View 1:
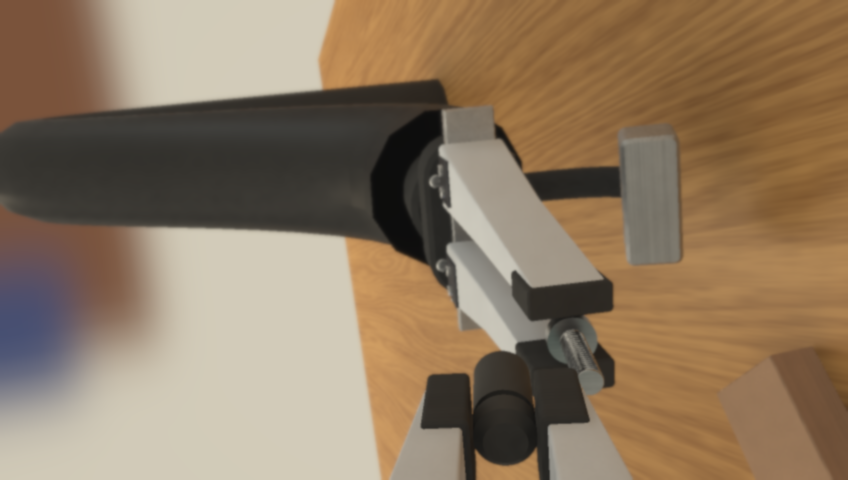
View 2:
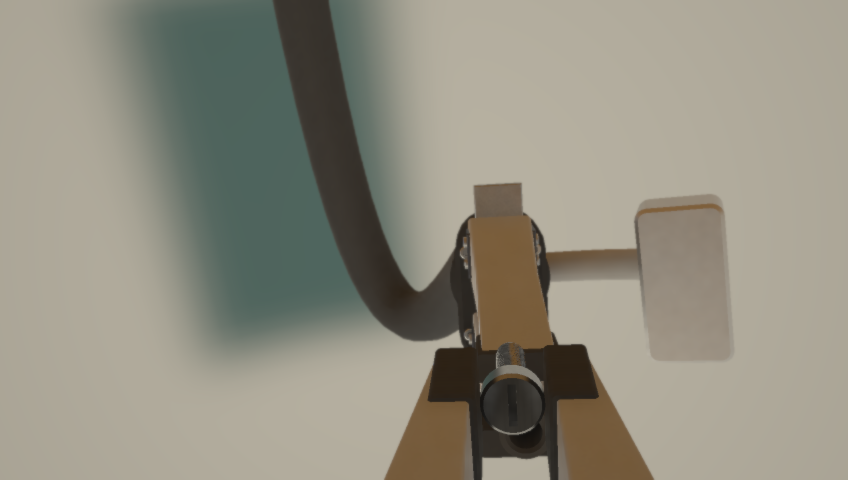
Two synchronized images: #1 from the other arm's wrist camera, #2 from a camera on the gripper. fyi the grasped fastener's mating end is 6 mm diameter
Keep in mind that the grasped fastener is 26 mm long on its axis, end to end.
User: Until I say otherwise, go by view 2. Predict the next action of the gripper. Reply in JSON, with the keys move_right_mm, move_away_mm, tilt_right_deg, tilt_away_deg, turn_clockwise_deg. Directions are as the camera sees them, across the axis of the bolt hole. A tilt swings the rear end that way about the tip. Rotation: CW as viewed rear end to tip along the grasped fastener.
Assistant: {"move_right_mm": 0.6, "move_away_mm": 17.7, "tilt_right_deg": 2, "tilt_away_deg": -2, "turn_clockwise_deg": 0}
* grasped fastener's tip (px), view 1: (589, 382)
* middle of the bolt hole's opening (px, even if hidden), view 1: (501, 376)
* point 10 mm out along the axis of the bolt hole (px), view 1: (500, 354)
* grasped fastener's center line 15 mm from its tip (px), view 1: (577, 352)
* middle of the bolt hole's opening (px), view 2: (525, 434)
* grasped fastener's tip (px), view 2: (510, 355)
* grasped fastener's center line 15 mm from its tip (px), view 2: (511, 381)
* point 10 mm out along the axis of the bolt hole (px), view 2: (529, 454)
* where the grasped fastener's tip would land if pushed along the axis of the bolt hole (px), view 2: (510, 354)
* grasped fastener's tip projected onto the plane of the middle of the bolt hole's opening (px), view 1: (590, 383)
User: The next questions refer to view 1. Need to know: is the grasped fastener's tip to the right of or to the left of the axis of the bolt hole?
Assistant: right
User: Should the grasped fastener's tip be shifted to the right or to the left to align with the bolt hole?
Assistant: left
